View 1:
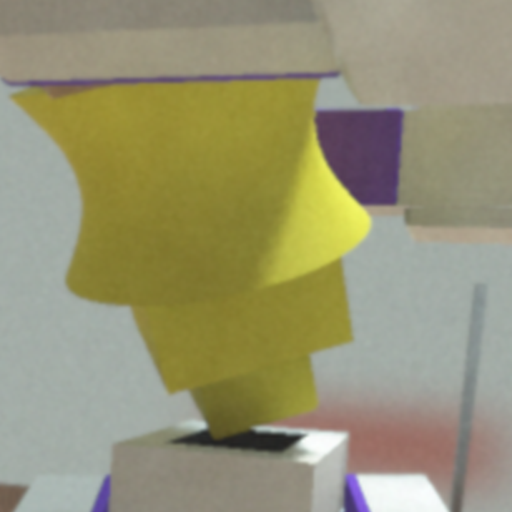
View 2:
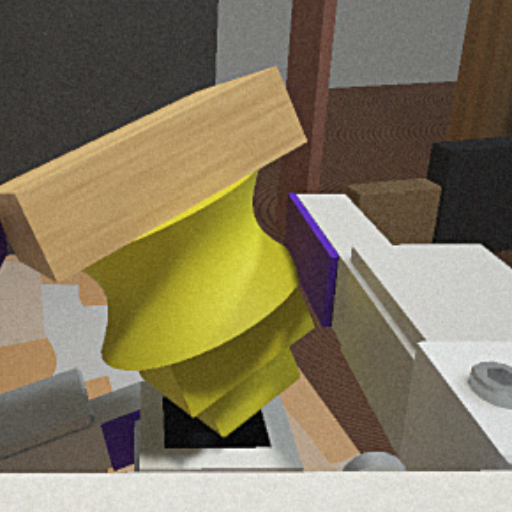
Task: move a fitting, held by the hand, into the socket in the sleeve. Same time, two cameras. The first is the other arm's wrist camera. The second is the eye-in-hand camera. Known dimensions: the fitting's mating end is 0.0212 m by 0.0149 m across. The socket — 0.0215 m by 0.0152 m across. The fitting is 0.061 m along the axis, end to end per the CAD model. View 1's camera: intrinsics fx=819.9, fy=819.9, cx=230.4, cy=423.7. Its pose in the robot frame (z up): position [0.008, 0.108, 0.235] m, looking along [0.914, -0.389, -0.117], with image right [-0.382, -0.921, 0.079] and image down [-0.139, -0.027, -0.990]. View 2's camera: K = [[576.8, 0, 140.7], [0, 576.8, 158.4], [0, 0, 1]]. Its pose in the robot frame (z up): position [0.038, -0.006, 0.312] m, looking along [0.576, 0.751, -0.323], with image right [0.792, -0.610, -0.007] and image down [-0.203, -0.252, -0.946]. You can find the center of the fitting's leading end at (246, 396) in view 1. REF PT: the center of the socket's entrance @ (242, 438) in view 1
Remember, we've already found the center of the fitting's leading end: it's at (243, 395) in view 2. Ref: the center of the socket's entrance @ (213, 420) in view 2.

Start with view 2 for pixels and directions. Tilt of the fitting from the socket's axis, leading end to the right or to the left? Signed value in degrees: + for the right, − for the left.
25
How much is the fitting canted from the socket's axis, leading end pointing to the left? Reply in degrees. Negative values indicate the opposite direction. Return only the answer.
-25
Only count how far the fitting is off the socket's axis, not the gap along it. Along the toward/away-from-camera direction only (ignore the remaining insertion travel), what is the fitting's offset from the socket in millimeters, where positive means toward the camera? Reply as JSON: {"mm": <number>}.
{"mm": -2.4}
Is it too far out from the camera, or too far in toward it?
Too far out from the camera, 2.4 mm.
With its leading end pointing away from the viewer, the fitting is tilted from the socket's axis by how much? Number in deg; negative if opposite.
-5
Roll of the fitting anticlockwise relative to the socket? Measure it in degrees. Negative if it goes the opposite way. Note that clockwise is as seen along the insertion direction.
28
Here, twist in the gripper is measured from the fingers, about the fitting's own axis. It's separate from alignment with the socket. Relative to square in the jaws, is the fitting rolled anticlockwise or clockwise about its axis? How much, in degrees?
26 degrees anticlockwise
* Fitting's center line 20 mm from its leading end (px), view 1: (217, 262)
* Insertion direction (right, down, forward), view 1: [-0.05, 0.99, 0.11]
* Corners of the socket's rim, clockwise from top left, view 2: (162, 396), (257, 395), (272, 447), (164, 448)
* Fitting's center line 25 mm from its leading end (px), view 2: (197, 291)
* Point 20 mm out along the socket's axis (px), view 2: (216, 339)
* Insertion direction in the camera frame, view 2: [0.01, 0.95, 0.30]
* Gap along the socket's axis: 5.2 mm
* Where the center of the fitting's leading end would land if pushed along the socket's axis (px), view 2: (242, 415)
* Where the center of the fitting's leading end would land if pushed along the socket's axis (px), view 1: (244, 432)
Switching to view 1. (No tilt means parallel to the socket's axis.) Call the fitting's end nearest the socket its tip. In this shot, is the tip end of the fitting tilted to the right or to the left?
It's tilted to the right.
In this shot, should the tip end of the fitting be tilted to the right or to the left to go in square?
It should be tilted to the left.
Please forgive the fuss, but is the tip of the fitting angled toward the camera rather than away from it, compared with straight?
No
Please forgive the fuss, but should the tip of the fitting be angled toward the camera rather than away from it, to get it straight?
Yes
